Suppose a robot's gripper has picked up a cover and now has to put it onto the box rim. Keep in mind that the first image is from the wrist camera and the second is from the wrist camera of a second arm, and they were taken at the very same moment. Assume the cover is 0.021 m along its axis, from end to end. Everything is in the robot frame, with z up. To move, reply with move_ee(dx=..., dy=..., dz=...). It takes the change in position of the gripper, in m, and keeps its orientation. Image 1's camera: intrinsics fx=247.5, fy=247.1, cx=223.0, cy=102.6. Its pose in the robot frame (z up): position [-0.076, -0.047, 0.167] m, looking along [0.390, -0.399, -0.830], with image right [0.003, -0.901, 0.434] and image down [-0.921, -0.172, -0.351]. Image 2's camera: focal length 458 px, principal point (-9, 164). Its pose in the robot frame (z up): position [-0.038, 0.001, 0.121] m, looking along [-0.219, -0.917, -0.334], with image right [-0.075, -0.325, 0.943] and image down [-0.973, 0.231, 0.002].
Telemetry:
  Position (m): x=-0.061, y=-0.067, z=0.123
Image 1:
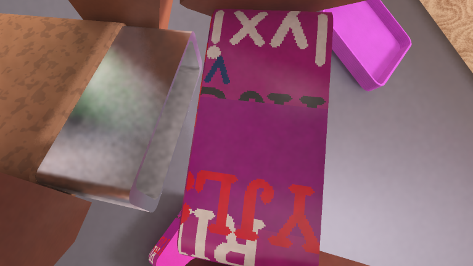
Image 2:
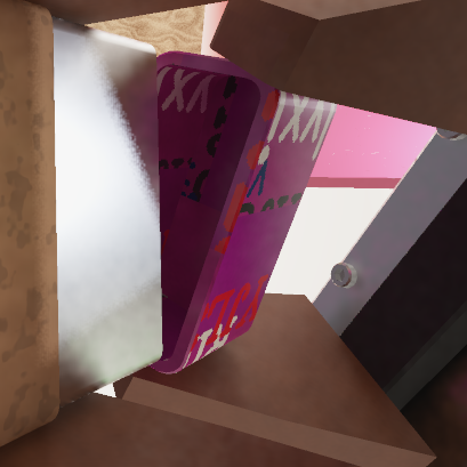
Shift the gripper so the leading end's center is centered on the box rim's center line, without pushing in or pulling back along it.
move_ee(dx=0.002, dy=-0.002, dz=-0.002)
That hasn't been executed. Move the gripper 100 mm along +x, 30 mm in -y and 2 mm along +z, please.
move_ee(dx=0.100, dy=-0.030, dz=0.002)
